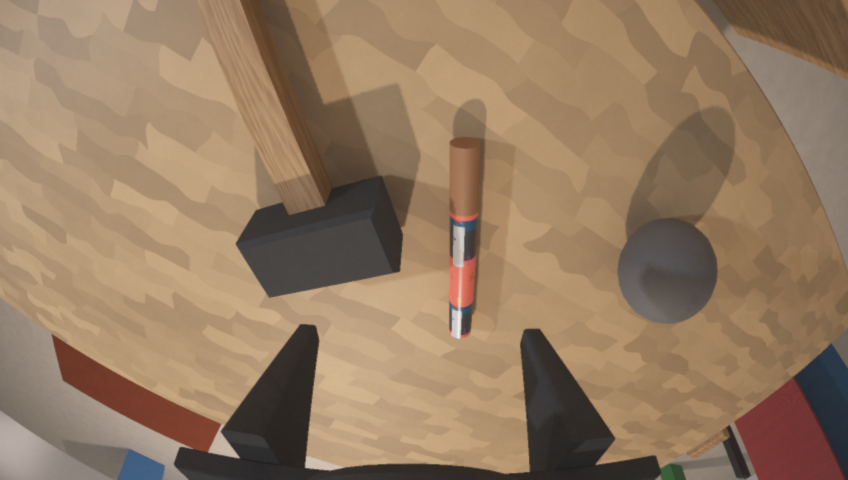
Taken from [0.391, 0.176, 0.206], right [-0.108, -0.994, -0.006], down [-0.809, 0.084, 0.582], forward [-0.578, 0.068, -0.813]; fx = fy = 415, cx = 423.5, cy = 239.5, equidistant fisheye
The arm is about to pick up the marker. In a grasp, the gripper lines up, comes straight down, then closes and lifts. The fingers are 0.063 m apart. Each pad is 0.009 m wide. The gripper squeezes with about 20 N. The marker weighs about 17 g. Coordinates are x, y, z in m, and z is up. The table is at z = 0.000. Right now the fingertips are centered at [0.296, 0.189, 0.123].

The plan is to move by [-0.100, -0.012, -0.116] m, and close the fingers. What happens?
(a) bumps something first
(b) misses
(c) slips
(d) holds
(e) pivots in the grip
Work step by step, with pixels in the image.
Open fingertips: [409, 300] and [503, 301]
Their height above the table: 0.007 m
Way in: clear.
The fingers overlap it by 0.009 m from their tips.
Width at the pads: 0.015 m
Once gripped, the pads press on it head-on.
Weight: about 17 g
Center of mass: [462, 251], 0.043 m horizontally from the middle of where it's gripped
The pads can hold that.
Answer: d

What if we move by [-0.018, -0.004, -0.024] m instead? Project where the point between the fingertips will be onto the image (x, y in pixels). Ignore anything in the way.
[436, 317]

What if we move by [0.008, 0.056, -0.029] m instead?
[267, 267]
